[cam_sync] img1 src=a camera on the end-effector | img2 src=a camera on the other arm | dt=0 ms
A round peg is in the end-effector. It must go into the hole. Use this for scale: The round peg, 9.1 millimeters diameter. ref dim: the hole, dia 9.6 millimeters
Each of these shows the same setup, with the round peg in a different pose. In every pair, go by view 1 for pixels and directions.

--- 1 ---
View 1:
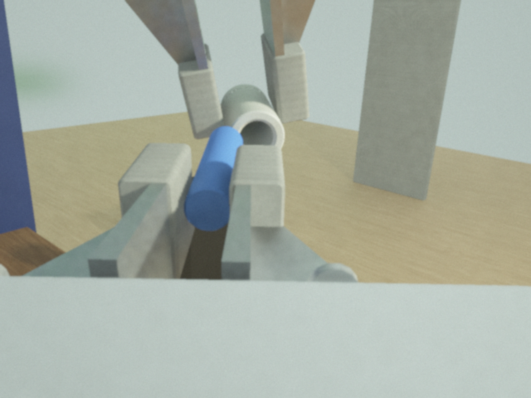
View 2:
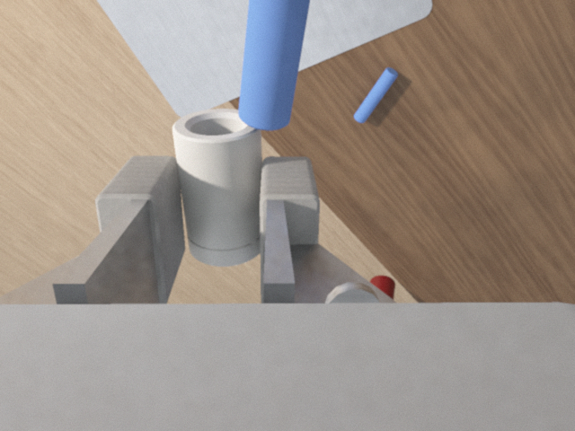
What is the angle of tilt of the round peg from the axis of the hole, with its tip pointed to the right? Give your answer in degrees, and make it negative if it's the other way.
8
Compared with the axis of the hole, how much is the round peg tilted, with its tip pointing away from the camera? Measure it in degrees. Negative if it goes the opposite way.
8

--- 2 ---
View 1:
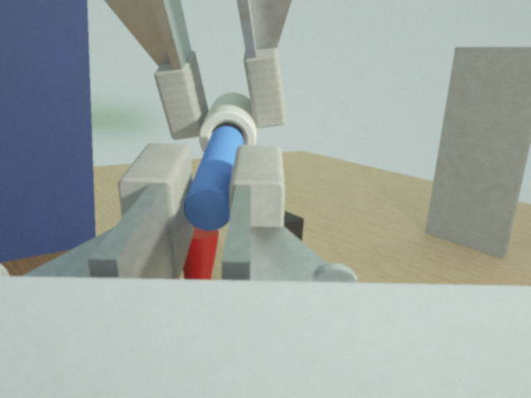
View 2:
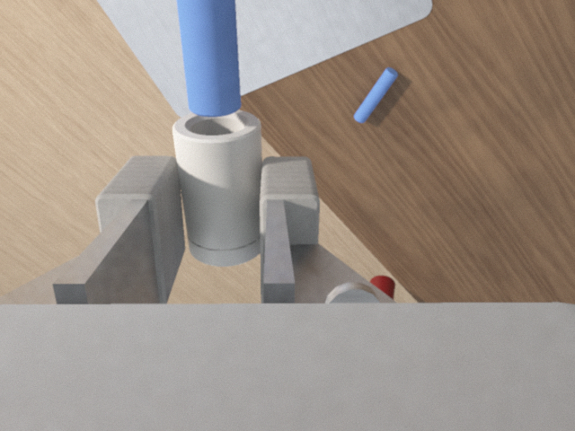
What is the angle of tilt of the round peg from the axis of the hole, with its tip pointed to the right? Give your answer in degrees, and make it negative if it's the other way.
0
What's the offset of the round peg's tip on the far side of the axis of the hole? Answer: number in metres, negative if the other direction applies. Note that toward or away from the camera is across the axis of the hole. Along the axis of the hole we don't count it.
-0.0001
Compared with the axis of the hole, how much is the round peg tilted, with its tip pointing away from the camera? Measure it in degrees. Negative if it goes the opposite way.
0
